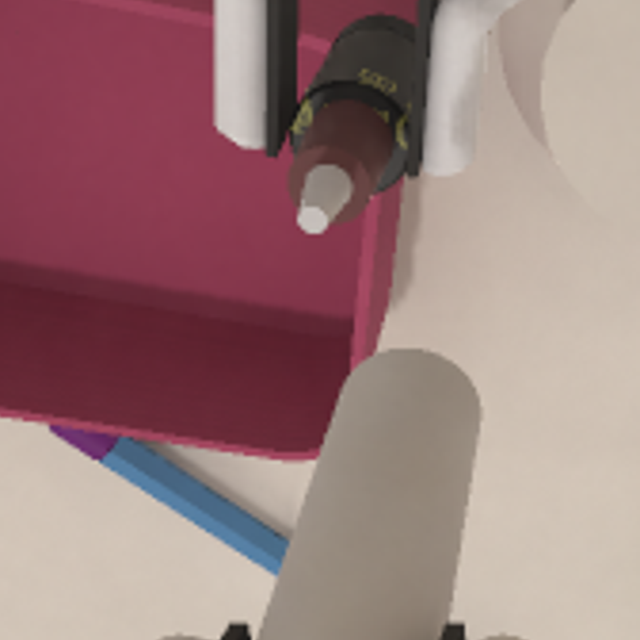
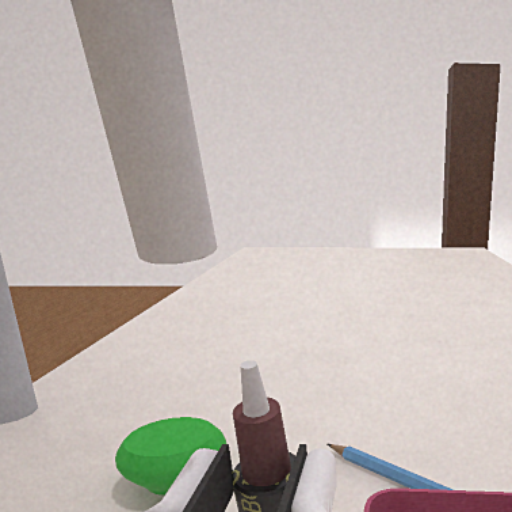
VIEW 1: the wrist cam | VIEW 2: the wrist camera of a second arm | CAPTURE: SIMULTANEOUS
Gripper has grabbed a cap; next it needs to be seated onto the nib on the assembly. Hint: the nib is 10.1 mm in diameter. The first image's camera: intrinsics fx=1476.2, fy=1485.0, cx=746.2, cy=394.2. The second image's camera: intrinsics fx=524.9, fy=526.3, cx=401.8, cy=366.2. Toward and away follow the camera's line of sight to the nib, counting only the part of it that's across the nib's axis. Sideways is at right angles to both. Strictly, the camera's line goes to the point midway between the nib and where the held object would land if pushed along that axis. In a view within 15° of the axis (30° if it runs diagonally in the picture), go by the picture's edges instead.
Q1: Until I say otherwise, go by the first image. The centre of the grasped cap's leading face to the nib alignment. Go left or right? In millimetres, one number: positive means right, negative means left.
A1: -15.3

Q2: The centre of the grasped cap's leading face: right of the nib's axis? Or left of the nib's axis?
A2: right

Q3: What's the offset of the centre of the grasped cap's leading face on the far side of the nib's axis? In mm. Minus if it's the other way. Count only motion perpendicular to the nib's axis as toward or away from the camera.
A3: 7.6

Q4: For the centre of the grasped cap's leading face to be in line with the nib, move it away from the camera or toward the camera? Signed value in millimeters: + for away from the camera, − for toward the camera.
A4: -7.6

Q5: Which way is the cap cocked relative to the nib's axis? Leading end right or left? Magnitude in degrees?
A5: 0°
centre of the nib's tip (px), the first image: (312, 220)
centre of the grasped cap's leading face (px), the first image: (411, 409)
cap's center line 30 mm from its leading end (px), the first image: (366, 588)
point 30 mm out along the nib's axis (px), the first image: (250, 348)
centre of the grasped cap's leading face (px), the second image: (178, 252)
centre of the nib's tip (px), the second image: (248, 364)
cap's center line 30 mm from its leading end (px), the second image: (137, 66)
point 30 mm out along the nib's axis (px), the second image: (220, 198)
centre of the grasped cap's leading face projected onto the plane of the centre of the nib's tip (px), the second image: (197, 337)
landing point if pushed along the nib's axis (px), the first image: (430, 331)
